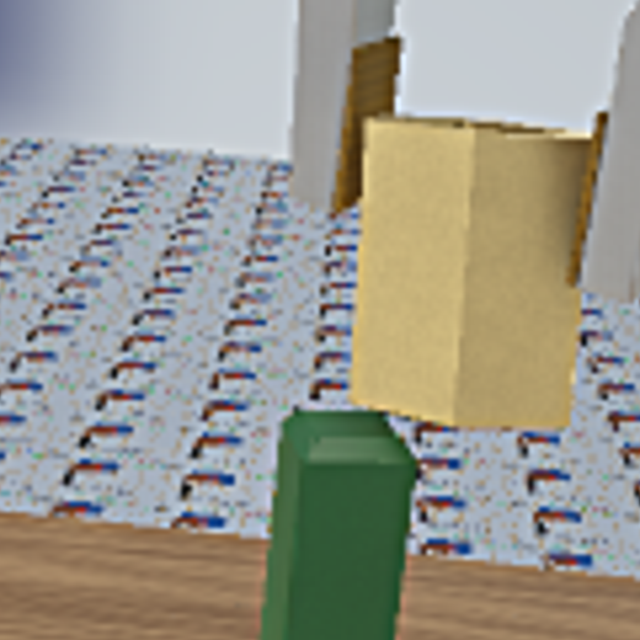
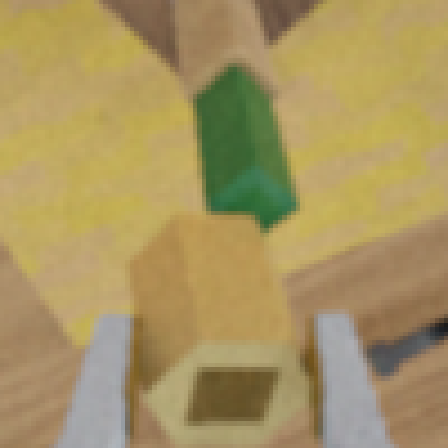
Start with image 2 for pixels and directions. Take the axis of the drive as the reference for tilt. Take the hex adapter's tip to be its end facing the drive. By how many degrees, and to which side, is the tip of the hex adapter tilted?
4° to the left

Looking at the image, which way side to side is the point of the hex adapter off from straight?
Left

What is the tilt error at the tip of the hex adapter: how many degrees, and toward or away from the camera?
5° toward the camera

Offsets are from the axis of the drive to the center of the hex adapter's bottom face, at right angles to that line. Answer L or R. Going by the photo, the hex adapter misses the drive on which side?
L

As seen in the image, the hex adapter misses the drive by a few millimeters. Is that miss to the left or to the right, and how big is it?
To the left, 10 mm

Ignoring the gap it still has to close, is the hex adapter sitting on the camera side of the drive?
No
